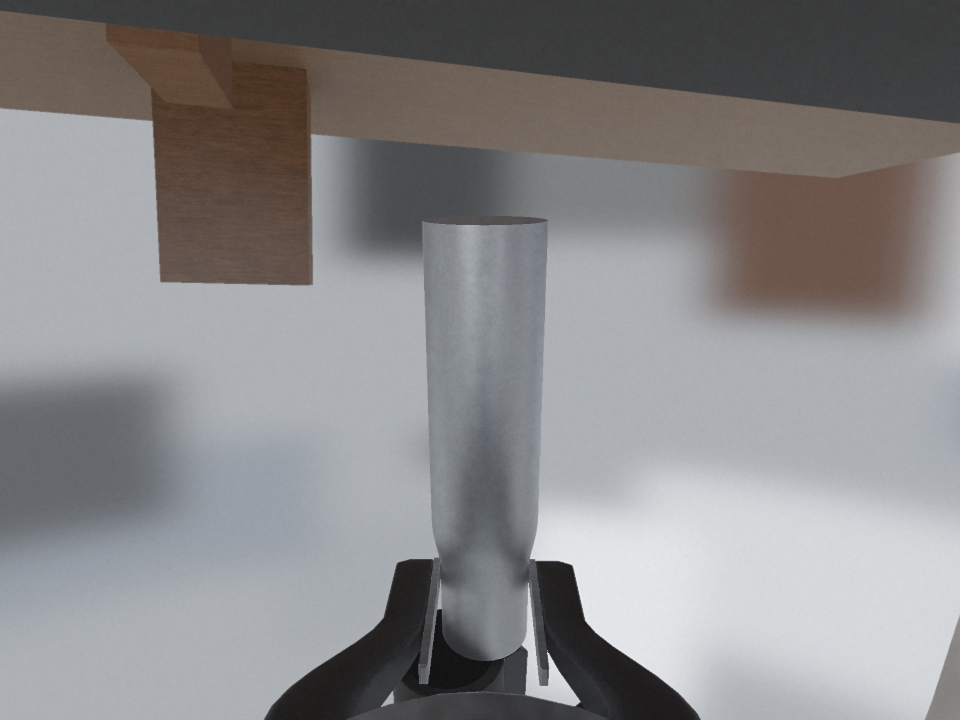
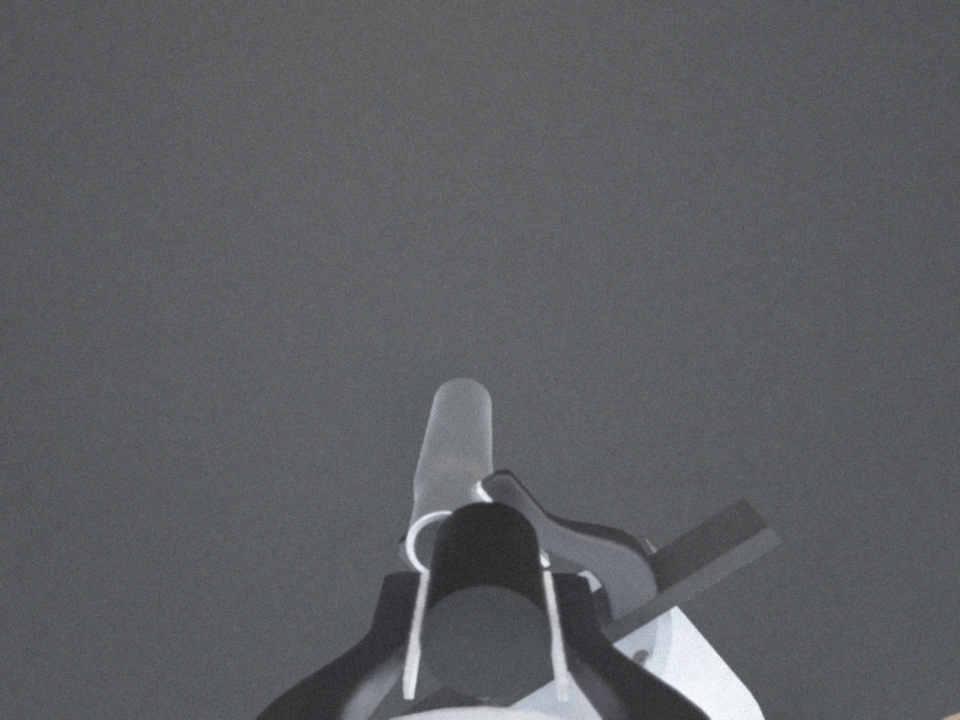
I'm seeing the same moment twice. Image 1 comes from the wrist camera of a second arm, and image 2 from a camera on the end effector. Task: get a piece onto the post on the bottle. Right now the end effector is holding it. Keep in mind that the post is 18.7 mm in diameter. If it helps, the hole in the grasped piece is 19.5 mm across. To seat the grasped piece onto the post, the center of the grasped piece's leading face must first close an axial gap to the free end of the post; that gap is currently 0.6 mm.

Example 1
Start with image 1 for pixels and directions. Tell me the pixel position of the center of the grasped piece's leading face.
[448, 649]
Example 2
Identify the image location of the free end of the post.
[484, 628]
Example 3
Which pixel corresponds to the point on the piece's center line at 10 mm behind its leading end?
[448, 684]
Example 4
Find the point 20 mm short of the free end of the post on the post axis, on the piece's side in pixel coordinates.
[484, 697]
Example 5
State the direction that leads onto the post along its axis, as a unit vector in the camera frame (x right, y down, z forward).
[0.00, -0.95, -0.31]
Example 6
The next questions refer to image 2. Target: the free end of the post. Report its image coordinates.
[446, 547]
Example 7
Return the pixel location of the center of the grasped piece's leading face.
[486, 547]
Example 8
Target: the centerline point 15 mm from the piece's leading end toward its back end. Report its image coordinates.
[486, 590]
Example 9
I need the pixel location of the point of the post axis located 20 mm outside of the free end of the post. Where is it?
[439, 609]
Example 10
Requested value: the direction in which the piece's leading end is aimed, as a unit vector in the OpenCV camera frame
[0.01, -0.26, 0.96]
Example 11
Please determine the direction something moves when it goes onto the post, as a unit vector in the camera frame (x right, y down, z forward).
[0.01, -0.30, 0.95]
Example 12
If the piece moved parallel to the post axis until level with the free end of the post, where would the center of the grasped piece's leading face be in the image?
[486, 546]
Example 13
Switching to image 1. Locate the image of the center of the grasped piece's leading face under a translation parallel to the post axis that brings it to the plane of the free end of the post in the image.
[448, 646]
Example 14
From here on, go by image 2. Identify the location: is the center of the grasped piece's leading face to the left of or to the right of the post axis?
Right
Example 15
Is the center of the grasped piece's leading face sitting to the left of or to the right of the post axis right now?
Right
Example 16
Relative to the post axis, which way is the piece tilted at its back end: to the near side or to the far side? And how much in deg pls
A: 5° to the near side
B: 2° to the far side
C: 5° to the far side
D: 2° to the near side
D
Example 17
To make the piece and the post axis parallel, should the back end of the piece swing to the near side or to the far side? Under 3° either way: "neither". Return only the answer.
neither
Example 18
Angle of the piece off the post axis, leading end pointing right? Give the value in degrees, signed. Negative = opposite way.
0
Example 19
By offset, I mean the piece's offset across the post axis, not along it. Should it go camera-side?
No.
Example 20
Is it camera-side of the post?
Yes.
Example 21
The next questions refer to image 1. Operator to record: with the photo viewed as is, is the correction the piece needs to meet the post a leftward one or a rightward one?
Rightward
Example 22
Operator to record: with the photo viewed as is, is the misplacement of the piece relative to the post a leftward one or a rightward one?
Leftward
